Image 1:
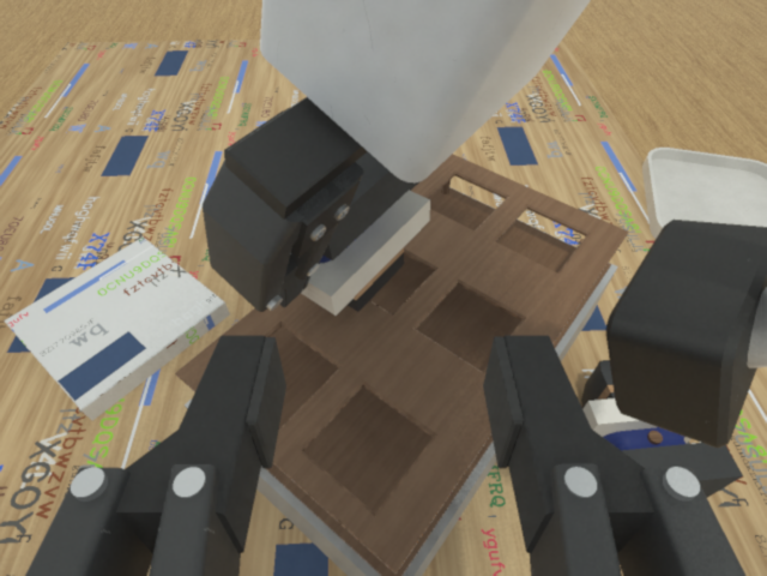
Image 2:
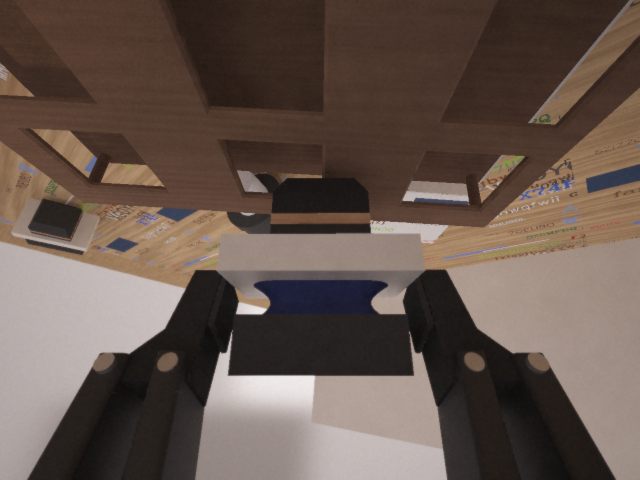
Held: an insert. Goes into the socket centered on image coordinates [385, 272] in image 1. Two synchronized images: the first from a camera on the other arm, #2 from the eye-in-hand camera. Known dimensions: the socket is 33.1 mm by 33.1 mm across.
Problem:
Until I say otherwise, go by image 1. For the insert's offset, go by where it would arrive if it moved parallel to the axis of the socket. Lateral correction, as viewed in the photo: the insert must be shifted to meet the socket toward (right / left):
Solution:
Right

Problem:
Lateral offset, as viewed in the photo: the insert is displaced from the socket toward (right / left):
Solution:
Left

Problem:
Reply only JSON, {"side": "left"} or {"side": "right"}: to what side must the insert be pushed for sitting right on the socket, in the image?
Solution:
{"side": "right"}

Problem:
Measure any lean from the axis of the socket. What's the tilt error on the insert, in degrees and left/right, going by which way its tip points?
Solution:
4° right

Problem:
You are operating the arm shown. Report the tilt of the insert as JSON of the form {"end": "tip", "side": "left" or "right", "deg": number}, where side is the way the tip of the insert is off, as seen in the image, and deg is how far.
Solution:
{"end": "tip", "side": "right", "deg": 4}

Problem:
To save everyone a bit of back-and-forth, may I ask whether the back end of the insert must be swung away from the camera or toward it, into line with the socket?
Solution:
Away

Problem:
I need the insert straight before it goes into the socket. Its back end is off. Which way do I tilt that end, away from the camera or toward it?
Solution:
Away from the camera.

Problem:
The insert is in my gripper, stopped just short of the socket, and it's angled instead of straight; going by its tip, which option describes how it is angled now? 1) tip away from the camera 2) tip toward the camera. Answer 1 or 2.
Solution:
1

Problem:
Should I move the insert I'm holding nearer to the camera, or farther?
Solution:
I should move it farther.
